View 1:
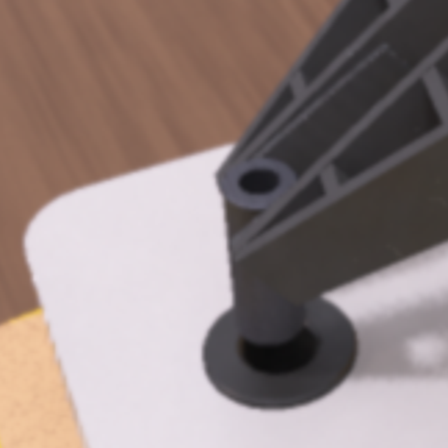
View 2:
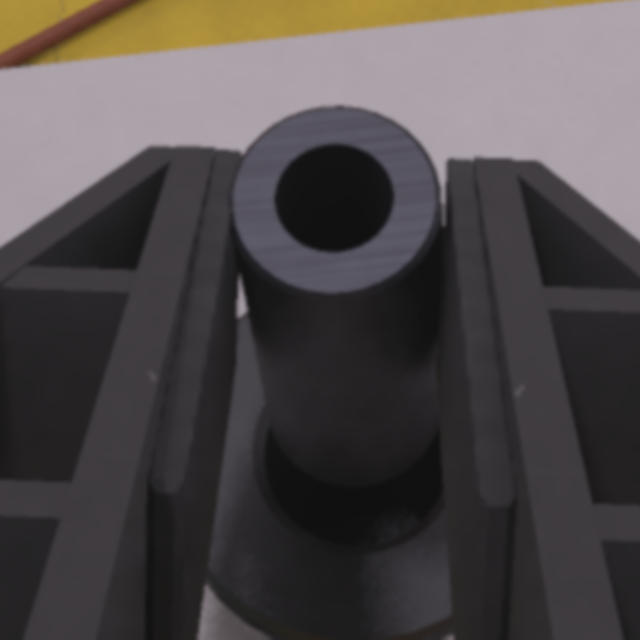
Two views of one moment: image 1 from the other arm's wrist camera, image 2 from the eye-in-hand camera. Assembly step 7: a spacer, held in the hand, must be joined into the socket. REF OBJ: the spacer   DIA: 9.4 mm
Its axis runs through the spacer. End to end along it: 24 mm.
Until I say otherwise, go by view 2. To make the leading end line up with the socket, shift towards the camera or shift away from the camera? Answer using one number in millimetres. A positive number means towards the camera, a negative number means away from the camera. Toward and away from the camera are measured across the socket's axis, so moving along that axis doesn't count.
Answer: 1
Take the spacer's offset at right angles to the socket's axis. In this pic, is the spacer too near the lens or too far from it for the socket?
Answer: Too far
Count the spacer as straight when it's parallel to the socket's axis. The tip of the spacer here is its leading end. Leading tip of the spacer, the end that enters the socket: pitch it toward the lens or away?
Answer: Toward the lens
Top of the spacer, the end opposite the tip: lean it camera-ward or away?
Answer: Away
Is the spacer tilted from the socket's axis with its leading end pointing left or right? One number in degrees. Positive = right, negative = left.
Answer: 1
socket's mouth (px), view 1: (279, 343)
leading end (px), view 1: (269, 318)
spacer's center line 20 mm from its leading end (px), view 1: (261, 204)
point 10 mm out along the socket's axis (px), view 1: (271, 290)
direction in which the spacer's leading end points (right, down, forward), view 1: [-0.04, 0.61, 0.79]
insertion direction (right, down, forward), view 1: [0.00, 0.61, 0.80]
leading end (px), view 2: (354, 398)
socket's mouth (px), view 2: (356, 448)
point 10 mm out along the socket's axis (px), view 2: (350, 372)
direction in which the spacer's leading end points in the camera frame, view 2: [0.04, 0.61, 0.79]
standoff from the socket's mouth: 5 mm
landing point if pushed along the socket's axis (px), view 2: (357, 435)
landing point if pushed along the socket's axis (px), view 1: (273, 344)
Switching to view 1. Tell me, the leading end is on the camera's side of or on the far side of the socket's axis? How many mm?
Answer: 0 mm
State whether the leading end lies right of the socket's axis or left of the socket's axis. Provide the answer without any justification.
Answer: left
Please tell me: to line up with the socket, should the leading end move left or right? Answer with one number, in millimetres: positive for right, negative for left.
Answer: 1
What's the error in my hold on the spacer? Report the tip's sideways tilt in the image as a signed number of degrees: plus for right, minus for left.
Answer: -2°
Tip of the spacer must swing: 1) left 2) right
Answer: 2
